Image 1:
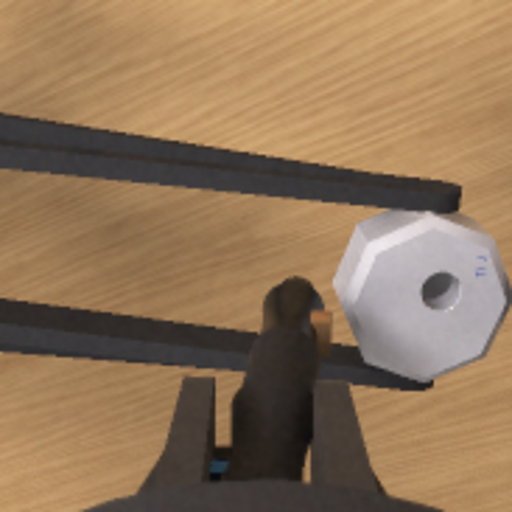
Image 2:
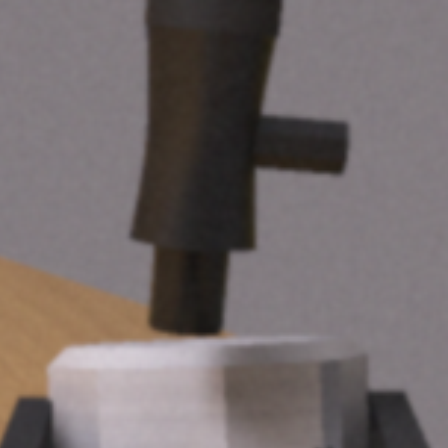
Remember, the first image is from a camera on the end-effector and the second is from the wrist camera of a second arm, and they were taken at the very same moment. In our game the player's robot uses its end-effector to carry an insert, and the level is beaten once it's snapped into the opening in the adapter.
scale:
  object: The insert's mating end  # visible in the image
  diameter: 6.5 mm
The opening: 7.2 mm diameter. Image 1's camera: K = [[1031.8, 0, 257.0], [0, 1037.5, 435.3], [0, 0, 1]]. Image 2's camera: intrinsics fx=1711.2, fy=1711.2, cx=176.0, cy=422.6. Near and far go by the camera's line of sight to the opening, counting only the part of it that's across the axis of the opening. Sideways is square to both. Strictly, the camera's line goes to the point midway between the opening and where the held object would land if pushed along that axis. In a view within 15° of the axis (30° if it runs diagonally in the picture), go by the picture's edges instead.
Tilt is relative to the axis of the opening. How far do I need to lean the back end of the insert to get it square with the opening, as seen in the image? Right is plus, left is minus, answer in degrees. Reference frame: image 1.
11°
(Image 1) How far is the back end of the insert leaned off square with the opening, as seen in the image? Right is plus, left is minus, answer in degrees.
-11°
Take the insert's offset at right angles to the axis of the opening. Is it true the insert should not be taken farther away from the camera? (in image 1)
No
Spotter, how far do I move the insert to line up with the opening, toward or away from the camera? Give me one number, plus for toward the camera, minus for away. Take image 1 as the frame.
-13 mm
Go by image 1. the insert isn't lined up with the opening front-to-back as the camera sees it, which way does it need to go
back, away from the camera
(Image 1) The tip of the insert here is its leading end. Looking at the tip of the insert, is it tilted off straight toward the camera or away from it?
Toward
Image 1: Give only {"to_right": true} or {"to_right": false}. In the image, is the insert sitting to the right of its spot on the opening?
{"to_right": false}
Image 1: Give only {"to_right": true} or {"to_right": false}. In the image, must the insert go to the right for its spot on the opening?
{"to_right": true}
